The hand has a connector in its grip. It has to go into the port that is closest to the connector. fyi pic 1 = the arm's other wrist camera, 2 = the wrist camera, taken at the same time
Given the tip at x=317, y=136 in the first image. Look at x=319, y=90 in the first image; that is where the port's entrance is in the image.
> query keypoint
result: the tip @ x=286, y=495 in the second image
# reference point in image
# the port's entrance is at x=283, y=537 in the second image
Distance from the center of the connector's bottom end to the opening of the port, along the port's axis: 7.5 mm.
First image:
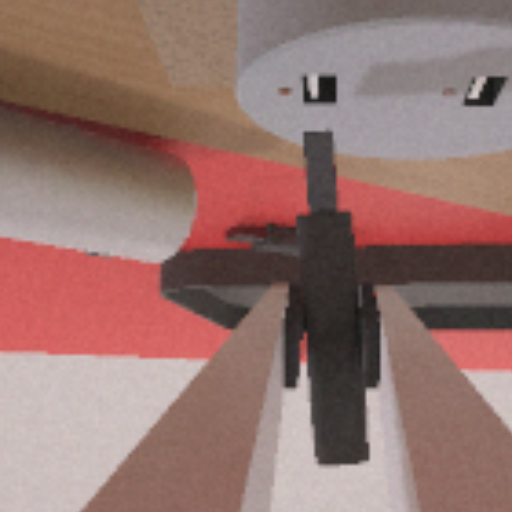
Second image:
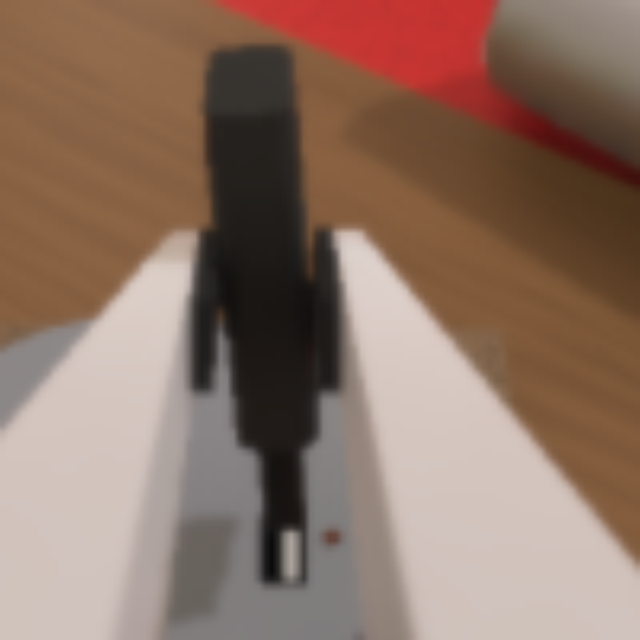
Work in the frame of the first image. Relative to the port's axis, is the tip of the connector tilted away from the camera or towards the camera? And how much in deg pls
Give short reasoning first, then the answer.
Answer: If it were straight, the connector would be seen about 71° from end-on
It's seen about 82° from end-on
Its rear end leans 82 - 71 = 11° away from the camera, so its tip points towards the camera
Final answer: 11° towards
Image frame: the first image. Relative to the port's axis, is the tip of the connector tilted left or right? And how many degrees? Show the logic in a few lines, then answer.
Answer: Tip at x=317, y=136
30 mm back along its center line: x=332, y=330
If it were straight, that would be at x=316, y=330
The difference has a component of 16.8 px right
At about 6.59 px/mm, that's 16.8 / 6.59 = 2.5 mm
Its rear end leans asin(2.5 / 30) = 5° that way, so its tip points left
Final answer: 5° left
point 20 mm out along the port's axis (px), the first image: x=318, y=216
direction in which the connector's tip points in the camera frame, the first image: [-0.08, -1.00, -0.03]
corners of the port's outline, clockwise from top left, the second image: x=261, y=492, x=306, y=492, x=307, y=586, x=259, y=585
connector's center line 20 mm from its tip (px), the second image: x=272, y=343
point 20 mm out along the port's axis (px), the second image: x=286, y=418
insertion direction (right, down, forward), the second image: [0.00, 0.74, 0.67]
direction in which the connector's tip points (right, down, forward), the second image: [0.08, 0.86, 0.51]
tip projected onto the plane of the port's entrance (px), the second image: x=285, y=537
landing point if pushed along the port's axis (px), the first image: x=318, y=90
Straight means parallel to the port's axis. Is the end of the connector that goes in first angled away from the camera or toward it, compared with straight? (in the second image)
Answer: toward
